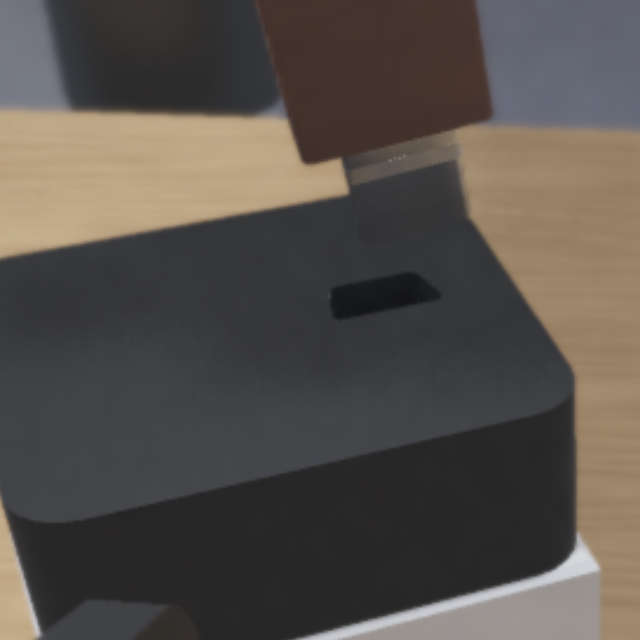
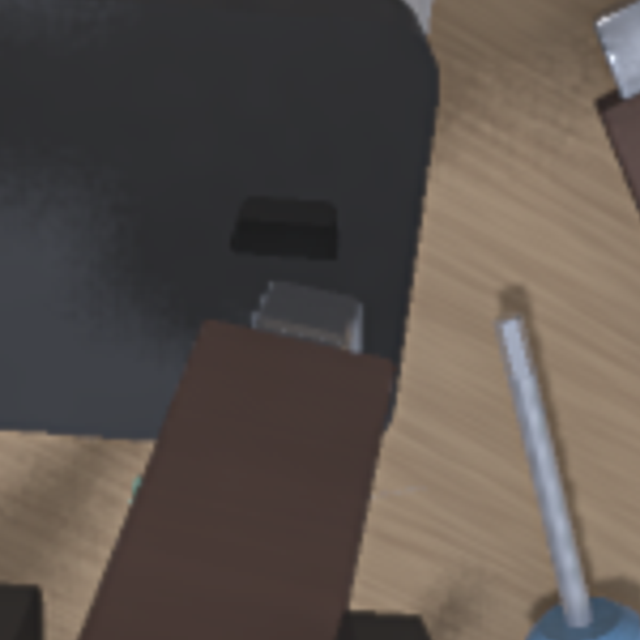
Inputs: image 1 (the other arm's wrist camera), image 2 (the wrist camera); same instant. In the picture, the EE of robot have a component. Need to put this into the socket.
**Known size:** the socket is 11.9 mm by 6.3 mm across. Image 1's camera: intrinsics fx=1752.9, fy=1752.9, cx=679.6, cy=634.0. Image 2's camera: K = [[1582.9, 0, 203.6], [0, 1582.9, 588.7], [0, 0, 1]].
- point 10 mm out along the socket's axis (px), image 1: [373, 210]
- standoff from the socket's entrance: 11.5 mm
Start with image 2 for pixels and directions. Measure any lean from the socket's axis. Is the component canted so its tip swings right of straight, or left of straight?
Right
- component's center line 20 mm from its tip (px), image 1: [376, 48]
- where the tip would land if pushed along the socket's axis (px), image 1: [419, 313]
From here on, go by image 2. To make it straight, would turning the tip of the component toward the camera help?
No
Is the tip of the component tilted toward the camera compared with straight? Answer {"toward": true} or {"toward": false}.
{"toward": true}
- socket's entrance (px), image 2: [287, 228]
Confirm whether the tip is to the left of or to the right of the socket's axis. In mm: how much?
right, 1.9 mm
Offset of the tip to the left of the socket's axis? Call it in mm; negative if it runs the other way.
-1.9
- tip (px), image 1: [412, 215]
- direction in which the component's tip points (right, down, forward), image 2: [0.19, -0.62, 0.76]
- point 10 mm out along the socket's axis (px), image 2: [288, 258]
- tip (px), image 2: [311, 312]
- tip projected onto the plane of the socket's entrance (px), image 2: [308, 274]
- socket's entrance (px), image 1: [381, 294]
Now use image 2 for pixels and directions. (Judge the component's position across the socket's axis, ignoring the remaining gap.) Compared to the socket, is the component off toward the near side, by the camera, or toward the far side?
Toward the far side, 5.2 mm.
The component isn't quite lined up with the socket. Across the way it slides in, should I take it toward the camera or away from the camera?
toward
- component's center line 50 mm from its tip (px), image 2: [218, 628]
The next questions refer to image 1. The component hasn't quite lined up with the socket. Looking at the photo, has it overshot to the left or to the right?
It has overshot to the right.
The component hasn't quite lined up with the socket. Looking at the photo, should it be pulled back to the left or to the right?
It should be pulled back to the left.
